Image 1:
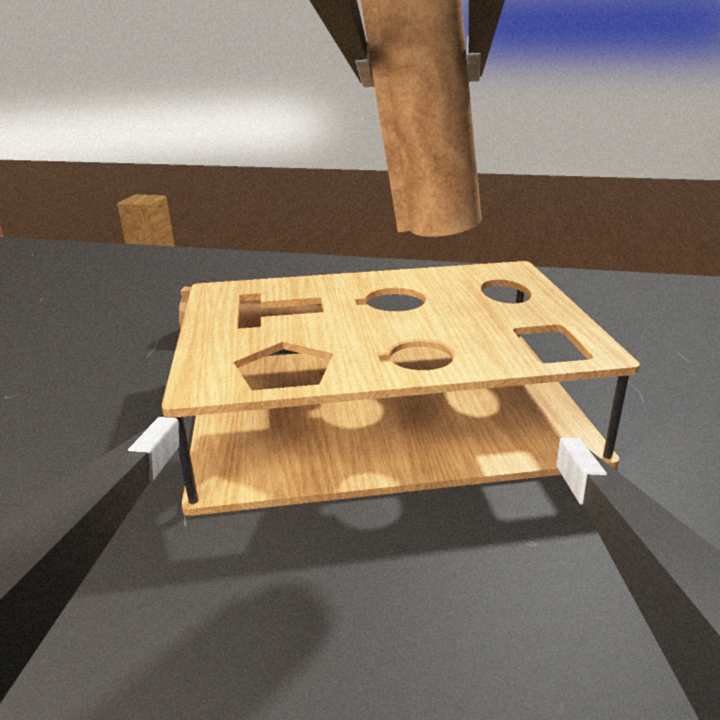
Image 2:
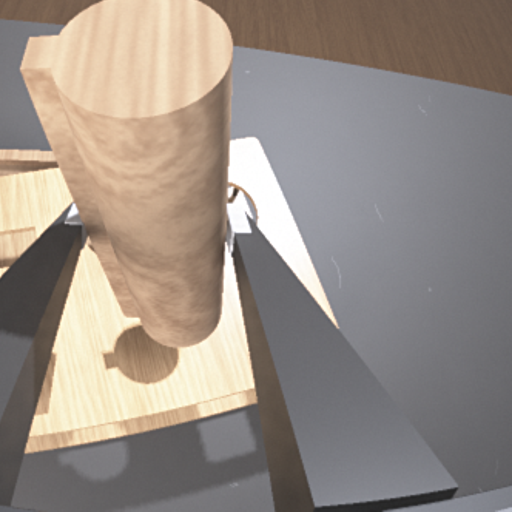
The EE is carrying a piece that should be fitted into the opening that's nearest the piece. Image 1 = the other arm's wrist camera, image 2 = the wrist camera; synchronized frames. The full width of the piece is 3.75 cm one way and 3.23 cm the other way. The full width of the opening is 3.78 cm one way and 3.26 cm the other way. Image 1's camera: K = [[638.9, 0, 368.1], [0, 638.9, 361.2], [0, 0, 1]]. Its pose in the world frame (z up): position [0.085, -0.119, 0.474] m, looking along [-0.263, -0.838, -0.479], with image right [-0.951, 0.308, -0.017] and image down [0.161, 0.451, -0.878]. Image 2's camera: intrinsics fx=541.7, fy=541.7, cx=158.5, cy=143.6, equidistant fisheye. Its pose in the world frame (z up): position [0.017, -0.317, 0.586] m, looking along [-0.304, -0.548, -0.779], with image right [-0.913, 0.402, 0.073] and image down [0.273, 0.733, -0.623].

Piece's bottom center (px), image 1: (445, 223)
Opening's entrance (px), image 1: (421, 353)
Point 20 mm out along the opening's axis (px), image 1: (422, 318)
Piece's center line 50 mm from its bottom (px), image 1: (431, 107)
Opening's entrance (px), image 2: (146, 352)
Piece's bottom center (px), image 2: (180, 307)
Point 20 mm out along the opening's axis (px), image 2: (148, 340)
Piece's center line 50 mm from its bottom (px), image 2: (171, 253)
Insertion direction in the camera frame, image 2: [-0.07, 0.62, 0.78]
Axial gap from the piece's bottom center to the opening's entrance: 68 mm
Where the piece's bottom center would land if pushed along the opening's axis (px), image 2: (165, 356)
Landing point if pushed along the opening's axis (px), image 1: (439, 356)

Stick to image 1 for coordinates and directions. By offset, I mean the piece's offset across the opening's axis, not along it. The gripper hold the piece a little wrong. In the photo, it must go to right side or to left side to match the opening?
Left side

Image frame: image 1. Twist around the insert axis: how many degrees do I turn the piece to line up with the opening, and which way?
17°, counterclockwise

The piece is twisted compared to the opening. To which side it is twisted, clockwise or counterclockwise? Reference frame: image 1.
Clockwise

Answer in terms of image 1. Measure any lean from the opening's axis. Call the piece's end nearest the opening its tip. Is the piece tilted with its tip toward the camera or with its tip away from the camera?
It's tilted 2° with its tip away from the camera.

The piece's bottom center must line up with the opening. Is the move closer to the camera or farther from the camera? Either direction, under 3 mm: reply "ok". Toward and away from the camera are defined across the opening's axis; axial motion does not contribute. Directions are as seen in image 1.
ok

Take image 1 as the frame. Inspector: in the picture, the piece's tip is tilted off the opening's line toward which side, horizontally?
Right

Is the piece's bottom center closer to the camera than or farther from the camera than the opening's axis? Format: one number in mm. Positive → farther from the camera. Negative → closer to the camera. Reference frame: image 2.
0
